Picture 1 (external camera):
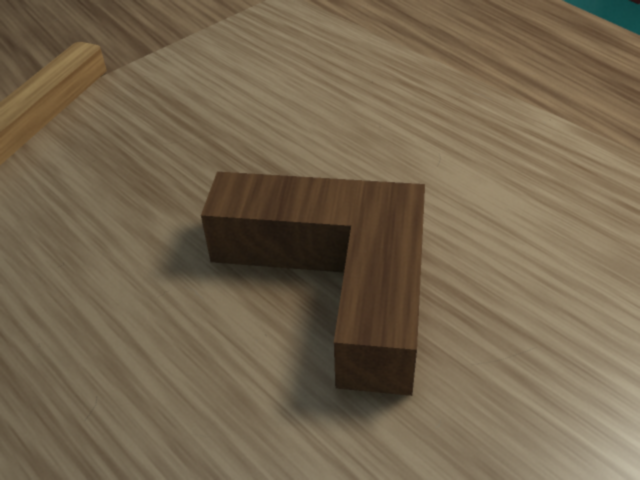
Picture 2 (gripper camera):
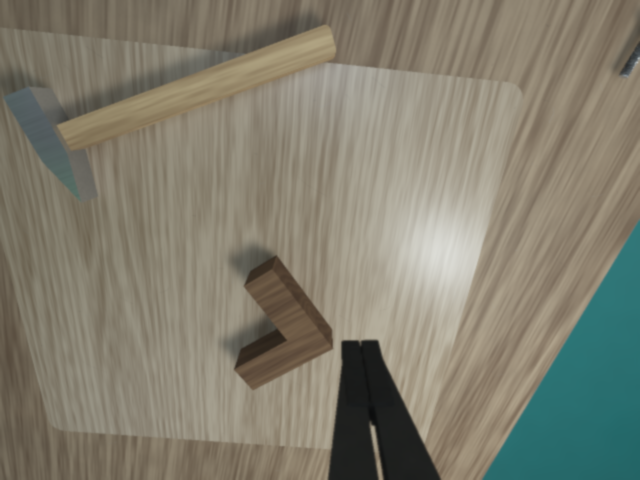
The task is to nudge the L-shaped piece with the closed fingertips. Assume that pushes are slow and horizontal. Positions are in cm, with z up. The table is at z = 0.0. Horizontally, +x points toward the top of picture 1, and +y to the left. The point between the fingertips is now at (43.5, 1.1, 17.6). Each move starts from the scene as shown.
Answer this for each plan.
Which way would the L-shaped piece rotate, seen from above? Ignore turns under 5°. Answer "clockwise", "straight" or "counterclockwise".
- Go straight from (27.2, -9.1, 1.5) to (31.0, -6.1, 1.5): clockwise
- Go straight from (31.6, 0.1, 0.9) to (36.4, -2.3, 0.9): clockwise
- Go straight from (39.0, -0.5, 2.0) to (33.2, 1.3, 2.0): counterclockwise
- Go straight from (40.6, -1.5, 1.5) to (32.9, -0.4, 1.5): counterclockwise
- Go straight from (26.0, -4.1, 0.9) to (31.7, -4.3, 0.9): straight
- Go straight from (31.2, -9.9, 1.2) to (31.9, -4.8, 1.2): clockwise
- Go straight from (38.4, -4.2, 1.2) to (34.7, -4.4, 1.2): straight
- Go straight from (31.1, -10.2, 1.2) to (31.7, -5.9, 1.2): clockwise
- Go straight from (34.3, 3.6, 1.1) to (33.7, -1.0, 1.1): straight
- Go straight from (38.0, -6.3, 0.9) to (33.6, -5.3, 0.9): clockwise
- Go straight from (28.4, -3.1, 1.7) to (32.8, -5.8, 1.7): counterclockwise
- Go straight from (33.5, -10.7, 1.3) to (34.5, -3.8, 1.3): counterclockwise
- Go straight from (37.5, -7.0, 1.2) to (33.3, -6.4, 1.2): clockwise
